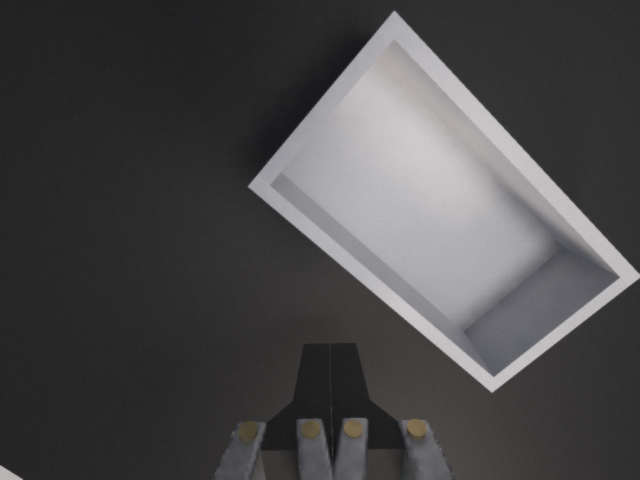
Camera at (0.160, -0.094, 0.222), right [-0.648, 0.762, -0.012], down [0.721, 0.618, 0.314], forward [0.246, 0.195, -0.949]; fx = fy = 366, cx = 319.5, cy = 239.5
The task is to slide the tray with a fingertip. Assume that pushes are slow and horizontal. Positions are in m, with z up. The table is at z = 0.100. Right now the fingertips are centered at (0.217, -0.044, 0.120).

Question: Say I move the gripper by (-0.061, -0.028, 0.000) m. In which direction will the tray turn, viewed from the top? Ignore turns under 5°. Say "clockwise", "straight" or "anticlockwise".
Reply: clockwise

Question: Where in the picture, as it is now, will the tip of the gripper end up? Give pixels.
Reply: (398, 161)

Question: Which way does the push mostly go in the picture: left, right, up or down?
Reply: up

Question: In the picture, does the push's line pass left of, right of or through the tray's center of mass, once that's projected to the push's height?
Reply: Left of it
